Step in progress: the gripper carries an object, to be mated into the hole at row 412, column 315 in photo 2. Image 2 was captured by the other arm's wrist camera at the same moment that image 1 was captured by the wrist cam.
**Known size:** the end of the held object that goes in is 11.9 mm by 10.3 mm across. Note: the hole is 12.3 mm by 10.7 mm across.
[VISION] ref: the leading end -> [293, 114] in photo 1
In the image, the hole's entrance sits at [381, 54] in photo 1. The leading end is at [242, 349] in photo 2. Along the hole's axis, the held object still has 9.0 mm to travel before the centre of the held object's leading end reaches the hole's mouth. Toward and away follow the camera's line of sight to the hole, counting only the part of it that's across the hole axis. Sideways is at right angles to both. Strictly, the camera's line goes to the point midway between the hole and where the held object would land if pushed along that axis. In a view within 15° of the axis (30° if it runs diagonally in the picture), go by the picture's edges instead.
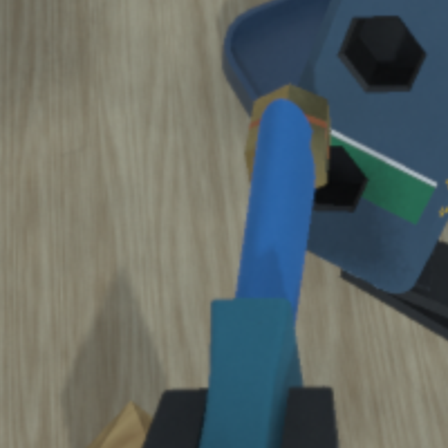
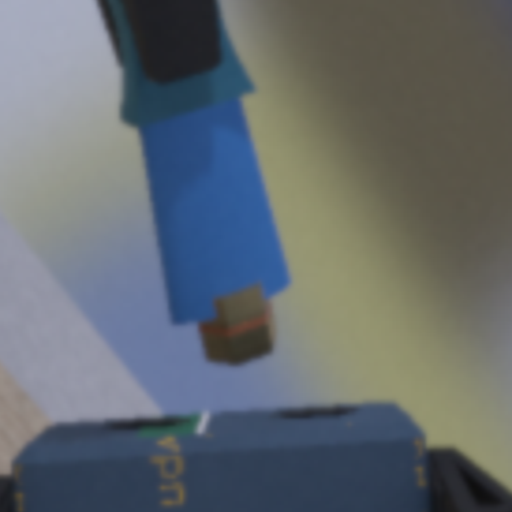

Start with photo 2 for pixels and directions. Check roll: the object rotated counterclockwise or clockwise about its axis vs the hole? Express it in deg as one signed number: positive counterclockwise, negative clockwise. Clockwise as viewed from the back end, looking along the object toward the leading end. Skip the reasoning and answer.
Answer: +20.8
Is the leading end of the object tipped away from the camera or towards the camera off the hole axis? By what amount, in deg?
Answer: away, 20.3 deg
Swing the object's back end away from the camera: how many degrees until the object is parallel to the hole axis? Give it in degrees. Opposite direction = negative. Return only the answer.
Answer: +20.3
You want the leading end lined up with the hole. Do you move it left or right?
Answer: right
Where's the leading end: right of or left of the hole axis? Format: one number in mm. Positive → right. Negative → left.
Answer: -10.1
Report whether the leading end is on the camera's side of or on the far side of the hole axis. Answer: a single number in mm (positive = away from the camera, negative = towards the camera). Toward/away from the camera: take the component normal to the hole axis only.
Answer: +7.1
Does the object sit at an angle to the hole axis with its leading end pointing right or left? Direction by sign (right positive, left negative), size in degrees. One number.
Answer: +7.9
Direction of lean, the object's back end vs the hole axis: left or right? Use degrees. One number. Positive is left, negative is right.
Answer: +7.9
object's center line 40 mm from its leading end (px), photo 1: [258, 365]
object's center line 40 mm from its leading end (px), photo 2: [185, 94]
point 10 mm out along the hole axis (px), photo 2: [310, 341]
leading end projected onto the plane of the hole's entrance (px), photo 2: [246, 411]
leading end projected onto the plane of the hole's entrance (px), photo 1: [316, 87]
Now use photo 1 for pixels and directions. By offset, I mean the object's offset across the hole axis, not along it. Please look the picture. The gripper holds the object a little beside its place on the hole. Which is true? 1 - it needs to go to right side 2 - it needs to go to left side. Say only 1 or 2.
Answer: 1
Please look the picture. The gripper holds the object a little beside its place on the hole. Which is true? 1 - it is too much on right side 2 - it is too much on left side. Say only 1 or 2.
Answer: 2
